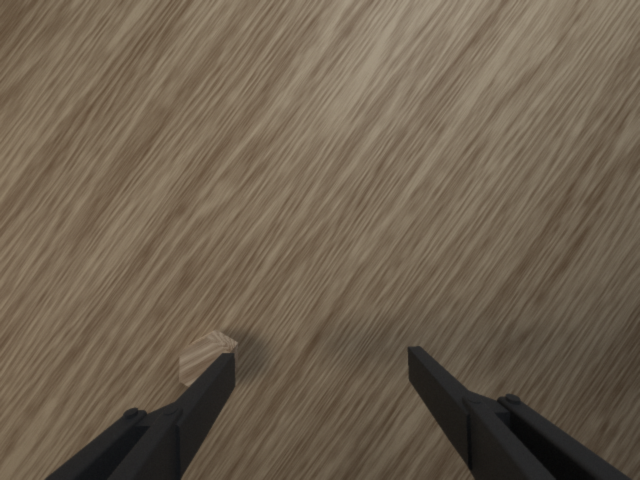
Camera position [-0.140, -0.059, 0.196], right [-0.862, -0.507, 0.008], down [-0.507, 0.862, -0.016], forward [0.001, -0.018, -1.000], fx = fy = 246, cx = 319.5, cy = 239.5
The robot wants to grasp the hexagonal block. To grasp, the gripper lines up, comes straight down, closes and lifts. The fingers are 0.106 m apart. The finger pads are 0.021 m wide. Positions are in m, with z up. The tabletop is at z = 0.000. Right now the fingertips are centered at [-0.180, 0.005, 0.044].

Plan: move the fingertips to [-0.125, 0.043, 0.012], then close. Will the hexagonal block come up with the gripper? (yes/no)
yes

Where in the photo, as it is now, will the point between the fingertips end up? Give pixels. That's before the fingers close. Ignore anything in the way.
[231, 352]

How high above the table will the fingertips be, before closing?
0.012 m

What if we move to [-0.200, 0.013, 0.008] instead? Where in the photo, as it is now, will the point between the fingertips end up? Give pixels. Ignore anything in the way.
[338, 365]

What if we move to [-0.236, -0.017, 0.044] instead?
[419, 383]
